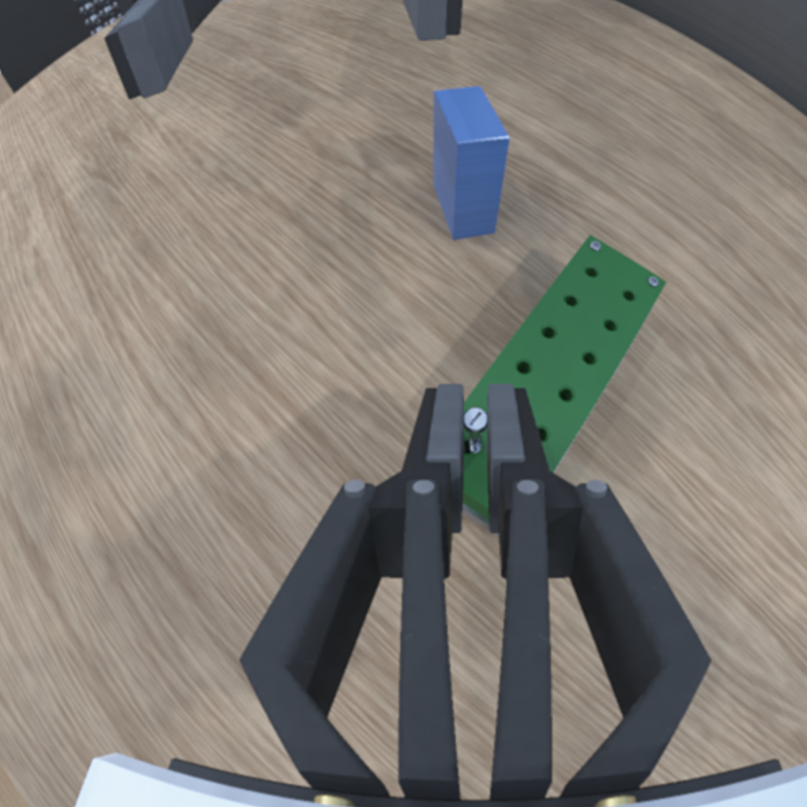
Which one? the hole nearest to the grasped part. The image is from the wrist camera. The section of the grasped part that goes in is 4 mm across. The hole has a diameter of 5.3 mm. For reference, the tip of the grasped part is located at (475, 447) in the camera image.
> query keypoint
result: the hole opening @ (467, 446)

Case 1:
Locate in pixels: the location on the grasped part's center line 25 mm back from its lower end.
(475, 424)
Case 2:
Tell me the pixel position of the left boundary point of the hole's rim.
(460, 444)
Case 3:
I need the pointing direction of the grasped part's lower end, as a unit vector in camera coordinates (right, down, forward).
[0.00, 0.30, 0.95]
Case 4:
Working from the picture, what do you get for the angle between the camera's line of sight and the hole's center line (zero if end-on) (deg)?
16 degrees
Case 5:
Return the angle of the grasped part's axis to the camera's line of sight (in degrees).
17 degrees
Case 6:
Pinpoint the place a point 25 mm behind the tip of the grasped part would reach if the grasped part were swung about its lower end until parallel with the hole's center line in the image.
(480, 425)
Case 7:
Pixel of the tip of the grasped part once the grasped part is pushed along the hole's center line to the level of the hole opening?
(475, 448)
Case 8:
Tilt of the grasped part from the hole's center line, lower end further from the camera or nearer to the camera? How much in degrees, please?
0 degrees
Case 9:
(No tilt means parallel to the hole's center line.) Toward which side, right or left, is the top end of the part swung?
left
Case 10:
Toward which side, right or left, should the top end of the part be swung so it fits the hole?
right
